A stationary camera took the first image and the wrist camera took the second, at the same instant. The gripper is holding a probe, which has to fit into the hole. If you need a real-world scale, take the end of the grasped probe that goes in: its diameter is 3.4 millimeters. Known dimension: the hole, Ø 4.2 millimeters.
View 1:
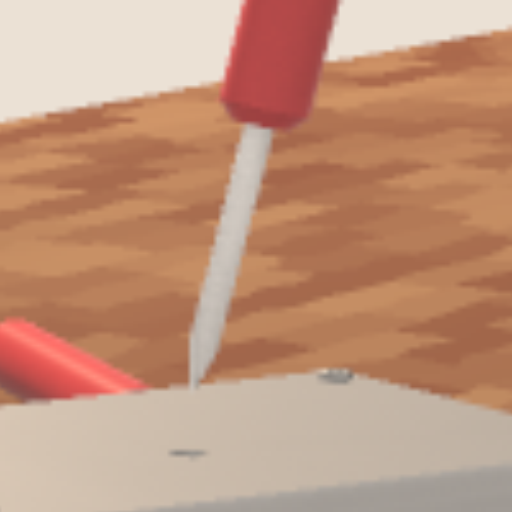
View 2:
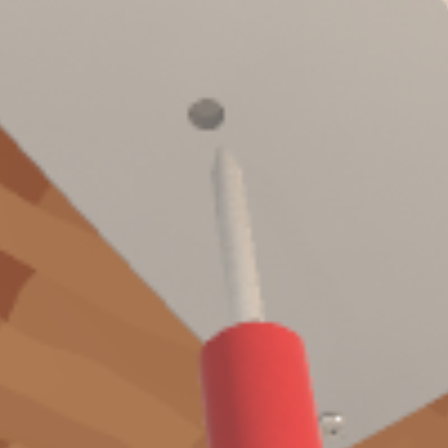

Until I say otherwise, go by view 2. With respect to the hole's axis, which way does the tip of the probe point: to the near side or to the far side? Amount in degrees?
10° to the near side
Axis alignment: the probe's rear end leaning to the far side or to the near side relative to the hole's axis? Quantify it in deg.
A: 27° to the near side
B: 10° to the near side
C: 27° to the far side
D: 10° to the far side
D
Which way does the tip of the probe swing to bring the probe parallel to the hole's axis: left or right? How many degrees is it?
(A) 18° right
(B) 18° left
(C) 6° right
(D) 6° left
C
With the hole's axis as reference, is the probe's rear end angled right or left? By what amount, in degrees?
6° right
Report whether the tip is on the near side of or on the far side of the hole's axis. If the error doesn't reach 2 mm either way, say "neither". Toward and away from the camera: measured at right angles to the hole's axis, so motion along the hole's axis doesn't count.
neither
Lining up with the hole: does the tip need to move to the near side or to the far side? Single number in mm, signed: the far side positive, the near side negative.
0.0
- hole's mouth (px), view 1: (187, 453)
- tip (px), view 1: (191, 391)
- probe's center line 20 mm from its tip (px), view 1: (235, 219)
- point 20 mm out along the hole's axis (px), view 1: (202, 279)
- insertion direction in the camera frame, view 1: [-0.03, 0.95, 0.32]
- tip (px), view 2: (221, 144)
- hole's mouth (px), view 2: (206, 114)
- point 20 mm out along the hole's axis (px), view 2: (204, 206)
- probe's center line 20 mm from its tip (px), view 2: (239, 267)
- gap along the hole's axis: 6.8 mm
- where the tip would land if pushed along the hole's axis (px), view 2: (221, 115)
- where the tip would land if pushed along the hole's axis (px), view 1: (186, 450)
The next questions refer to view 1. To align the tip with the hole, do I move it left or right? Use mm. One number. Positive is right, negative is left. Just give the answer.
0.1
